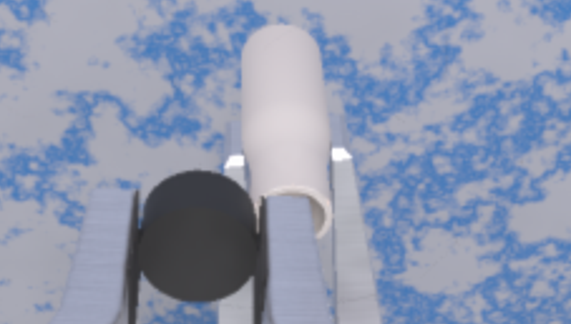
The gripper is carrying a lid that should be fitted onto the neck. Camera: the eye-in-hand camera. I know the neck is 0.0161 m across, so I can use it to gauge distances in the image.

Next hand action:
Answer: Swing the lid's rear end 5° farther from the camera, pivoting on its leading end. Move the lid 17.6 mm right and 7.0 mm farther from the camera. Then push it straight on.

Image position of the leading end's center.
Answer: (199, 217)

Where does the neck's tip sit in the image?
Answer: (292, 218)

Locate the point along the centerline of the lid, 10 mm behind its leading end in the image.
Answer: (197, 249)

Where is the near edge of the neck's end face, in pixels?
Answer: (292, 186)

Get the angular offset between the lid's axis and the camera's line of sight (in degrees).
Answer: 35°

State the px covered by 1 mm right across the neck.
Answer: 5.1

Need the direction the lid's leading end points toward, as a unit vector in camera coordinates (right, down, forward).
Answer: [-0.02, -0.55, 0.84]

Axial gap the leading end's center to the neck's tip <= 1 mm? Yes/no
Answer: No

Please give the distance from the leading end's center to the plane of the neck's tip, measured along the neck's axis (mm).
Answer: 7.5 mm

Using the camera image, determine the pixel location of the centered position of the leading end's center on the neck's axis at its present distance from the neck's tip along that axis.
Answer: (293, 243)

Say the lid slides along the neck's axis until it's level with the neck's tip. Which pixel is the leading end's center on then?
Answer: (200, 191)
